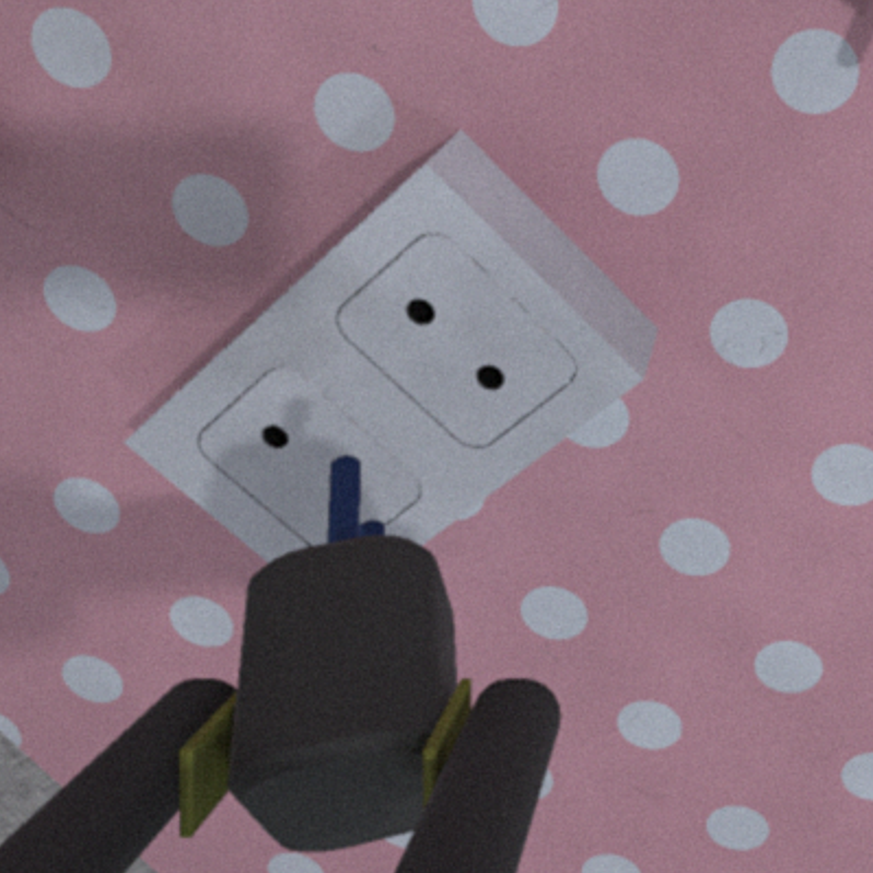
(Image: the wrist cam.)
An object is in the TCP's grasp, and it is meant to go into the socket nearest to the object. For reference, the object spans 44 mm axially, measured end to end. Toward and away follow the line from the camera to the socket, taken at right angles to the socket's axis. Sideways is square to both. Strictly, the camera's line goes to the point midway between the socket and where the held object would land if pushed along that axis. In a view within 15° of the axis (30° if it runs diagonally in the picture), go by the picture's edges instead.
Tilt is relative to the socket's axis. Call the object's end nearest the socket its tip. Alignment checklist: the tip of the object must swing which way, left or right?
right
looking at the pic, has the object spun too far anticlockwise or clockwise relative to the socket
clockwise
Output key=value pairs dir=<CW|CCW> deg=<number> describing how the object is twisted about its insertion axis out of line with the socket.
dir=CW deg=42
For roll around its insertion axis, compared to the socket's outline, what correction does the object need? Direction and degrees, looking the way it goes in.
Counterclockwise 42°
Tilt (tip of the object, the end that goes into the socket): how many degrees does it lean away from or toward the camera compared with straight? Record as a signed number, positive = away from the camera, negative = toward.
-9°
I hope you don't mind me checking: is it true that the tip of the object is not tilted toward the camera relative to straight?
No
